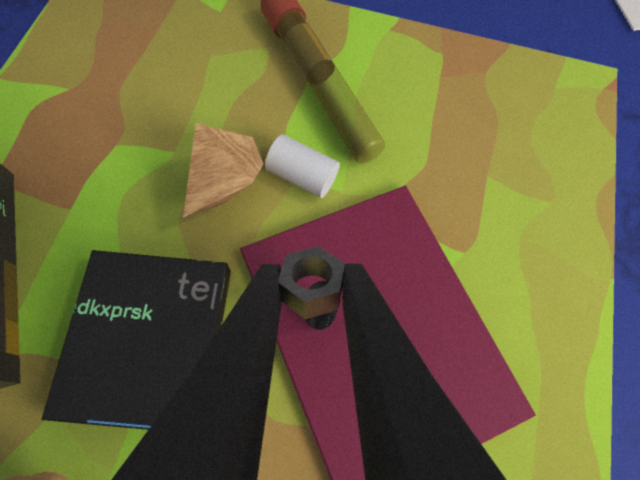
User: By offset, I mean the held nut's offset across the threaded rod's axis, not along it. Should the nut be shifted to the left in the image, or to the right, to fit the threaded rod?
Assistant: It should be shifted to the right.
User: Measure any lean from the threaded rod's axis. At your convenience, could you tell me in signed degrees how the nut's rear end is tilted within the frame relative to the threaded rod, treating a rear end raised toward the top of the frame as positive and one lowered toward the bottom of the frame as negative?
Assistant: +20°
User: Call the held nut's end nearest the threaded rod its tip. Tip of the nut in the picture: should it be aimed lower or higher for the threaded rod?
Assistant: higher
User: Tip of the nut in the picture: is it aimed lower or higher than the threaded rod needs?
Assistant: lower
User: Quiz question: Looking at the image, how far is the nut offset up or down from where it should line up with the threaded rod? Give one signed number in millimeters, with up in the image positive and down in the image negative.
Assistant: +0.7 mm
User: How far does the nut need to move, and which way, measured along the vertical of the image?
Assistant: 0.7 mm toward the bottom
